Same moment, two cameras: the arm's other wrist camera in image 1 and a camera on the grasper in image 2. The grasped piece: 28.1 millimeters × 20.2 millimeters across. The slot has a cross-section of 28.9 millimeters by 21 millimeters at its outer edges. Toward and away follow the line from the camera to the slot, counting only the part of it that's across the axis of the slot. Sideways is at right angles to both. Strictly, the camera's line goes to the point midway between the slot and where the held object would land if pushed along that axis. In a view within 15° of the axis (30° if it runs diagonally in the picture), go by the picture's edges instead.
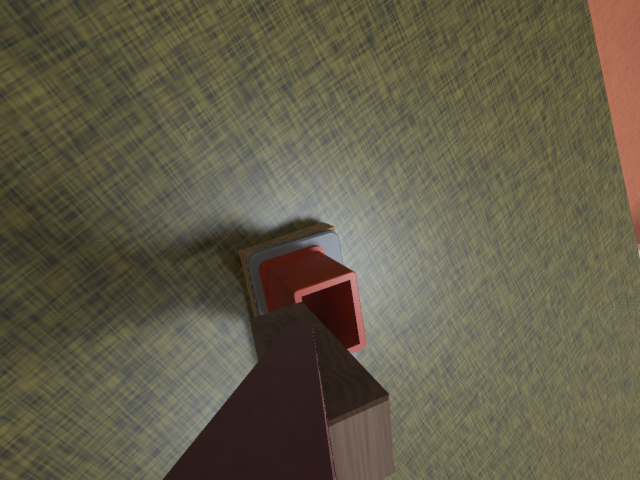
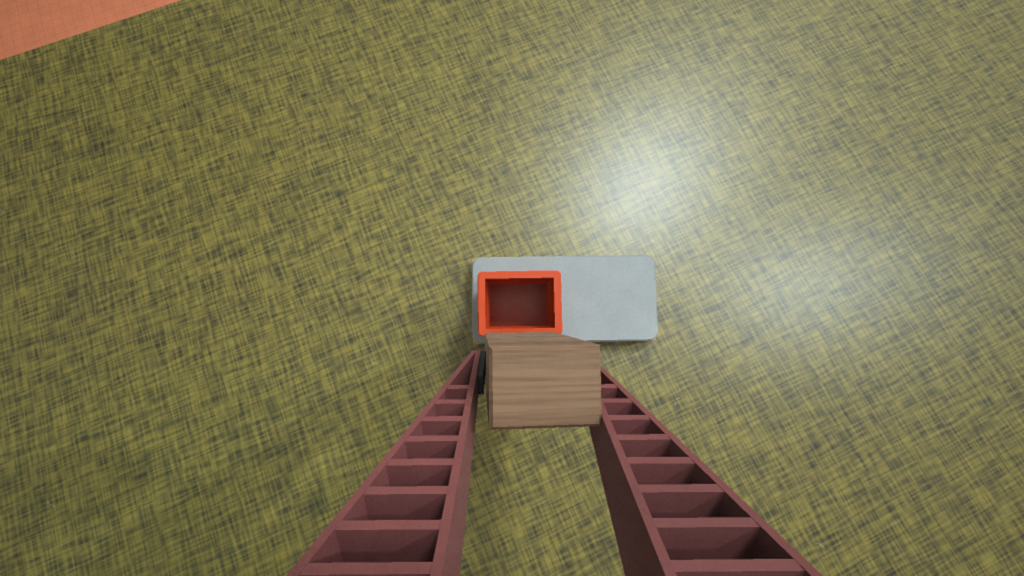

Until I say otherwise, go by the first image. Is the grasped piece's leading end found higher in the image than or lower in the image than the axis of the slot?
Lower

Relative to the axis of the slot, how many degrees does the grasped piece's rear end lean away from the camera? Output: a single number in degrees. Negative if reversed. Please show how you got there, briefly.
Leading end at (281, 341)
50 mm back along its center line: (344, 428)
If it were straight, that would be at (343, 415)
The difference has a component of 9.1 px further from the camera
At about 2.68 px/mm, that's 9.1 / 2.68 = 3.4 mm
Its rear end leans asin(3.4 / 50) = 4° that way, so its leading end points nearer to the camera
Answer: 4

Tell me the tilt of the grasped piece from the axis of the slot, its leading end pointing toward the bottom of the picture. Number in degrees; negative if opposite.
-3

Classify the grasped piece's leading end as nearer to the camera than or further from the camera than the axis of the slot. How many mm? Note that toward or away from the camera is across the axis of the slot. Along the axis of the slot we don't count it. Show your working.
Leading end at (281, 341), slot at (332, 321)
Gap along the axis ≈ 1.3 mm
Pushed straight in, it lands at (279, 339)
Its miss has a component of 24.7 px nearer to the camera
Scale that way ≈ 2.19 px/mm
Offset = 24.7 / 2.19 = 11.3 mm
Answer: 11.3 mm nearer

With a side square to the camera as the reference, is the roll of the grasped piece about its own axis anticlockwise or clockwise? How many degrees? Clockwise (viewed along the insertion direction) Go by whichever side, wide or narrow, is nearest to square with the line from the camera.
21° clockwise

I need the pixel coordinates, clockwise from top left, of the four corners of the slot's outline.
(301, 296), (350, 279), (360, 343), (314, 362)

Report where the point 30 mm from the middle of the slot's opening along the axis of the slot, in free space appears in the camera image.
(371, 355)

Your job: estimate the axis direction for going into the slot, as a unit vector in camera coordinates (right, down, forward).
[-0.42, -0.23, 0.88]

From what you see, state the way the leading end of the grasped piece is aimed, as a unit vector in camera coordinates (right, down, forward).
[-0.43, -0.31, 0.85]

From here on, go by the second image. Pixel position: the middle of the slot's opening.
(519, 303)

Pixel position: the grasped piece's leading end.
(519, 357)

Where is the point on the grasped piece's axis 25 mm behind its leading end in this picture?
(527, 366)

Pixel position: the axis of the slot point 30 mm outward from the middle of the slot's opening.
(522, 300)

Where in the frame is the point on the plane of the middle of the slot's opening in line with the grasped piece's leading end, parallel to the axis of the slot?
(519, 356)

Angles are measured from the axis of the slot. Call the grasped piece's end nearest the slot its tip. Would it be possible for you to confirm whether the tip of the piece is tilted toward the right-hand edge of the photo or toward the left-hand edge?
It is tilted toward the left-hand edge.

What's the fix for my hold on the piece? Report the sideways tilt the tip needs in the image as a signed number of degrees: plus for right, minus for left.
5°
